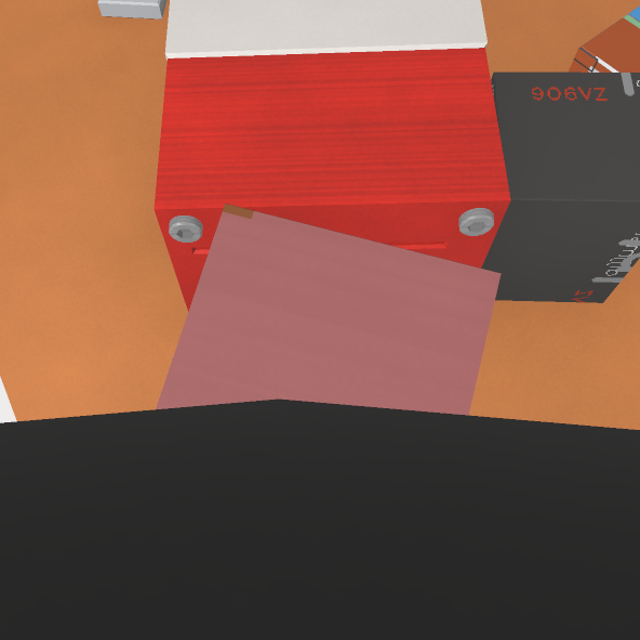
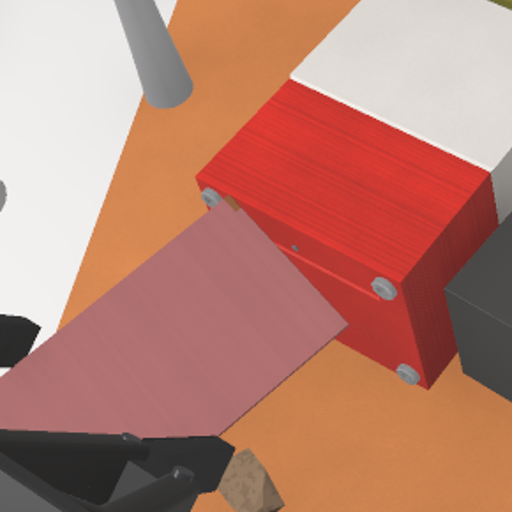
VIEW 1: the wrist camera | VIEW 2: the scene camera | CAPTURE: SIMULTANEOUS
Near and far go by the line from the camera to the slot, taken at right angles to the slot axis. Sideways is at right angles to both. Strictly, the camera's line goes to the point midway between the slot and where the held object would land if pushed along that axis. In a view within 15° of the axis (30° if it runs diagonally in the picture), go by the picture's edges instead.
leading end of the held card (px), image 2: [287, 257]

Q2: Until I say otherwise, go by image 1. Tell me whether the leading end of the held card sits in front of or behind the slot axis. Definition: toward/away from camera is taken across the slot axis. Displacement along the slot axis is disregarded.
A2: in front

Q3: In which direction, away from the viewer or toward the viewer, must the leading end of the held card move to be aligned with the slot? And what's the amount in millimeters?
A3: away, 15 mm
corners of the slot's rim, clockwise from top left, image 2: [225, 216], [374, 294], [374, 297], [226, 219]

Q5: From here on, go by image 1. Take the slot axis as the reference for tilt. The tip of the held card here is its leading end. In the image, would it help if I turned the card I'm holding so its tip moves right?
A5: No
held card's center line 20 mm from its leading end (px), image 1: [333, 334]
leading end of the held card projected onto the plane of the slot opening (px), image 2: [308, 233]
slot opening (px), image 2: [298, 256]
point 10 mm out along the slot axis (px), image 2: [275, 282]

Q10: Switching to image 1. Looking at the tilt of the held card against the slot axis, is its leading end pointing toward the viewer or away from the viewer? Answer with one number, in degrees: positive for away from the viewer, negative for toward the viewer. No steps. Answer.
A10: -8

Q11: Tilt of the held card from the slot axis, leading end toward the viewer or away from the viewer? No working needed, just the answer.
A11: toward
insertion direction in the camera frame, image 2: [0.53, -0.66, 0.53]

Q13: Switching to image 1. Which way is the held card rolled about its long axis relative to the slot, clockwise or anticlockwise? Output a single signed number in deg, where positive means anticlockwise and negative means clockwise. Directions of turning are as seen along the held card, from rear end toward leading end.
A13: -2

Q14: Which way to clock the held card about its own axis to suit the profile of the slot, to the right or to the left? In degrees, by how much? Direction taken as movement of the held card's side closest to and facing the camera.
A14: left, 2°
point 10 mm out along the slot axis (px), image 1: [320, 287]
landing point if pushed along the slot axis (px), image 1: [358, 200]
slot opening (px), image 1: [318, 247]
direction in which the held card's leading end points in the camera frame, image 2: [0.74, -0.62, 0.28]
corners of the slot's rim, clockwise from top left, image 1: [199, 248], [440, 243], [439, 246], [200, 252]
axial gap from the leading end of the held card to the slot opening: 9 mm

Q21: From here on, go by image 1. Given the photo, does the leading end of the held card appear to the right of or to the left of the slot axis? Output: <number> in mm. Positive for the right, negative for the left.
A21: 9

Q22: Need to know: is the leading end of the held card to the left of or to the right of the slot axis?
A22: right
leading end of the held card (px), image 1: [360, 238]

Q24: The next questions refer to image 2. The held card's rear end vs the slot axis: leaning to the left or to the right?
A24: left

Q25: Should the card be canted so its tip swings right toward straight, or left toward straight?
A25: Left
